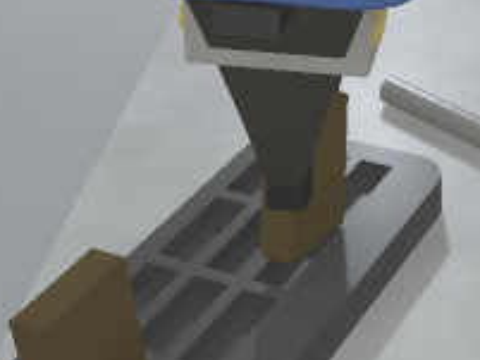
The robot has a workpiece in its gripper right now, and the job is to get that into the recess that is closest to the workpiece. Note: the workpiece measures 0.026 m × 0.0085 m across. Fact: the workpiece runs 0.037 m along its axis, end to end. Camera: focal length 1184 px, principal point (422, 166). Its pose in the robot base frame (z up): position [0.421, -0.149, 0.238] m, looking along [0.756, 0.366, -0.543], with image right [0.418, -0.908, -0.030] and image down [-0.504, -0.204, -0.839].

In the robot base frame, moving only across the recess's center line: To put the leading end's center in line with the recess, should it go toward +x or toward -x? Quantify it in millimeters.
2.5 mm -x

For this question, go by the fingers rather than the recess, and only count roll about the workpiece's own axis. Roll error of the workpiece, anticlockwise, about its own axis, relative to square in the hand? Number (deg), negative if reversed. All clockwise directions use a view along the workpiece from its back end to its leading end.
-21

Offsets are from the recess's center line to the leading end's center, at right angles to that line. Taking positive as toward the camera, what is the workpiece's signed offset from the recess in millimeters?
-1.8 mm

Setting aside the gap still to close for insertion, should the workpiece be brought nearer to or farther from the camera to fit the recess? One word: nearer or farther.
nearer

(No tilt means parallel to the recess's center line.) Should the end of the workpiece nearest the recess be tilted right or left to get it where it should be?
right

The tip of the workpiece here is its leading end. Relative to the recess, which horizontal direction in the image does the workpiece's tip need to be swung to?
Right

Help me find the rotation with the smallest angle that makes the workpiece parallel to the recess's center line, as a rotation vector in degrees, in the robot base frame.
[-2, -9, 0]

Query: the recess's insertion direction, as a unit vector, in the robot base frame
[0.00, 0.00, -1.00]

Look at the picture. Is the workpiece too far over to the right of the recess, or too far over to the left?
right

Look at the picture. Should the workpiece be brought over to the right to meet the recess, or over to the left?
left

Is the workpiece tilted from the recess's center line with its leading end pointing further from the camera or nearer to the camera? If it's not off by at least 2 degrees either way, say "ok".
nearer

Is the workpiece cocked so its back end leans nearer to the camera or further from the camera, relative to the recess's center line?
further

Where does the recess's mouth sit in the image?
(297, 252)

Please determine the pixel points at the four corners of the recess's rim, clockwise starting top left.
(306, 219), (340, 227), (287, 289), (251, 279)

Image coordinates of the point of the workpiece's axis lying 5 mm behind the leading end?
(304, 223)

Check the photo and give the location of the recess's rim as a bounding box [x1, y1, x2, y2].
[251, 219, 340, 289]

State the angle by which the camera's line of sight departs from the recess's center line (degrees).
53

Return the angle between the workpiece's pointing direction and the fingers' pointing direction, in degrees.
0

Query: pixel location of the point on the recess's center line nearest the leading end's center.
(296, 246)

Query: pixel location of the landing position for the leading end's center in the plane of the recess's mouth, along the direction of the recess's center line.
(304, 247)

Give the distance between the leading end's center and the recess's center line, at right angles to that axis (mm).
2.6
